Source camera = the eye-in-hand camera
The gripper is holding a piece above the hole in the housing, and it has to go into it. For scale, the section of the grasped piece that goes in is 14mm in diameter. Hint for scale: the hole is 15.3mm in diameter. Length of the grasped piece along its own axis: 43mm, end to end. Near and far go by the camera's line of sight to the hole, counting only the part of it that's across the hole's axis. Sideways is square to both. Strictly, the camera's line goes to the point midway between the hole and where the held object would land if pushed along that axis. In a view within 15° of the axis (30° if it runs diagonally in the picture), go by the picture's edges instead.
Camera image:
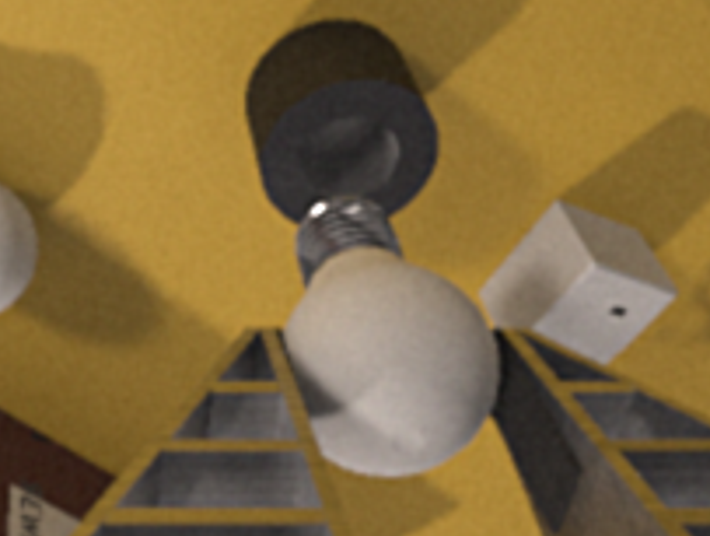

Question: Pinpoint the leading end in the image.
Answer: [342, 236]
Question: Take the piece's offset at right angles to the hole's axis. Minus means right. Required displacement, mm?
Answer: -4.4 mm
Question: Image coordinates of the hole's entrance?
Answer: [348, 160]
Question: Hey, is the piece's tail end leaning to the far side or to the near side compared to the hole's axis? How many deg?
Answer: 4° to the near side
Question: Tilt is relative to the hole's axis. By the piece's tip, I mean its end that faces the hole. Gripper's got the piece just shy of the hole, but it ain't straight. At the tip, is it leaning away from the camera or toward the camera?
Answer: Away
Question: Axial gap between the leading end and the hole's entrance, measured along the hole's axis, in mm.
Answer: 19.6 mm
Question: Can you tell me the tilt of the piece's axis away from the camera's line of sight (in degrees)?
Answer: 34
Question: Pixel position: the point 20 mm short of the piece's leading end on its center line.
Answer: [368, 319]
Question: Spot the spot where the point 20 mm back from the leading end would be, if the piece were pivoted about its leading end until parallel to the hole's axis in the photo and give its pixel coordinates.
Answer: [371, 328]
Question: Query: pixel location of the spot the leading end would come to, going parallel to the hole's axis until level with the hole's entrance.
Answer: [318, 162]
